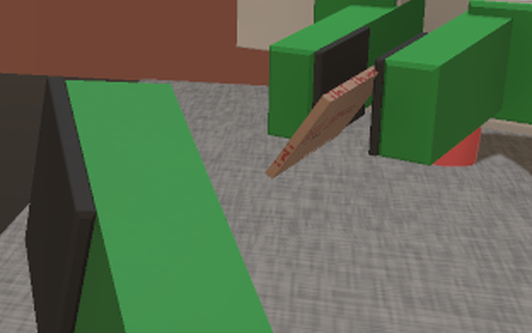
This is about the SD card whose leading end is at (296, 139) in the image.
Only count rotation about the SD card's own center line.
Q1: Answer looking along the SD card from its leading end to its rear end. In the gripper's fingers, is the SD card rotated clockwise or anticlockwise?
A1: clockwise

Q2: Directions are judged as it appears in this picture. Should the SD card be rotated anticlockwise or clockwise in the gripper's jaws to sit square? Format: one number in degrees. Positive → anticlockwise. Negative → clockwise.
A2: 32

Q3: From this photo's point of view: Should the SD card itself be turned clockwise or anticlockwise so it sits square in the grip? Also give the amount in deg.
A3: anticlockwise, 32 degrees
